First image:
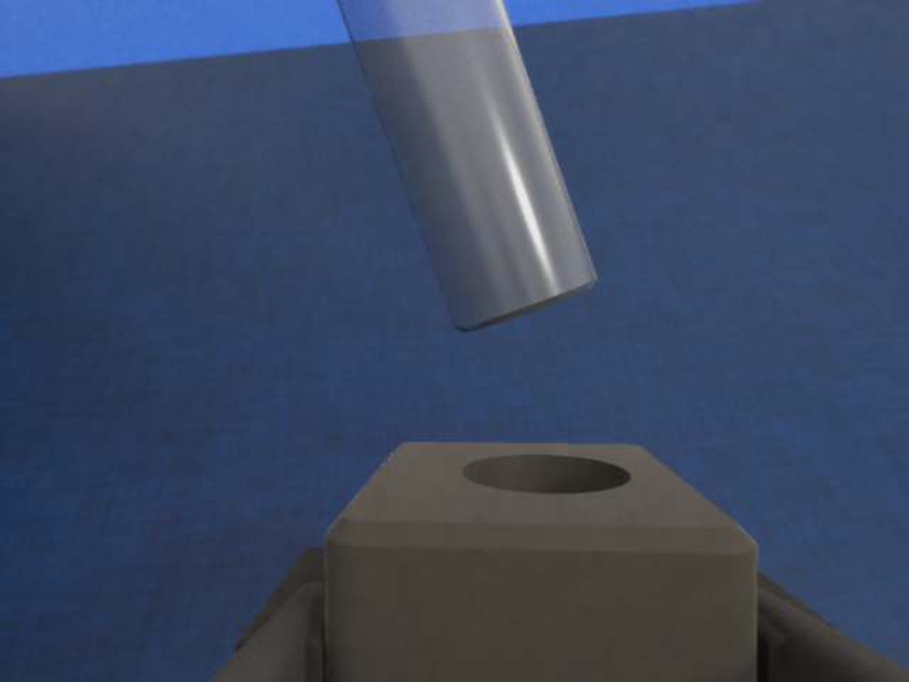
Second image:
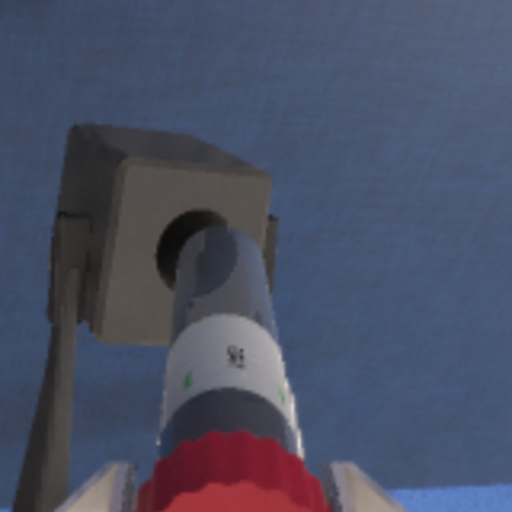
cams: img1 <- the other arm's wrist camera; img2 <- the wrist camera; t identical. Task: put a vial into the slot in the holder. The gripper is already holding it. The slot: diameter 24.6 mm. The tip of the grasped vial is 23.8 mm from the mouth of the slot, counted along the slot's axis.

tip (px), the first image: (526, 309)
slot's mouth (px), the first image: (544, 471)
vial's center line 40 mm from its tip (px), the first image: (436, 52)
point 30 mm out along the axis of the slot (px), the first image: (544, 266)
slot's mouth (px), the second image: (197, 252)
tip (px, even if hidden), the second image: (220, 268)
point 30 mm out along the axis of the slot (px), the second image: (236, 285)
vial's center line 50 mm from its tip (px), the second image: (223, 343)
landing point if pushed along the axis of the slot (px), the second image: (190, 243)
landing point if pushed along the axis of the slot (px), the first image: (526, 467)
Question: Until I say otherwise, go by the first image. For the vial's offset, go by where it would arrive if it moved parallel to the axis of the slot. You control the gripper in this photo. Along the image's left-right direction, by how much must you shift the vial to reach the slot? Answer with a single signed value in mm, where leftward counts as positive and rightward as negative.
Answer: -3 mm
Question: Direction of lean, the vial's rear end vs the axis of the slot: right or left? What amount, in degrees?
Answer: left, 19.2 deg
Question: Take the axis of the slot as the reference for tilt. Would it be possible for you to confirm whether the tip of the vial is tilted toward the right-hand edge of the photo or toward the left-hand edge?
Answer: It is tilted toward the right-hand edge.
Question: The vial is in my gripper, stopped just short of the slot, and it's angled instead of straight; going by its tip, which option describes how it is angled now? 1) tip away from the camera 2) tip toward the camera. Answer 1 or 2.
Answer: 1
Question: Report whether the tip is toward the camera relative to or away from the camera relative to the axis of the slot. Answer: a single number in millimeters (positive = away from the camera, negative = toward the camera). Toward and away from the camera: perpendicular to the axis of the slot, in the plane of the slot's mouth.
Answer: +2
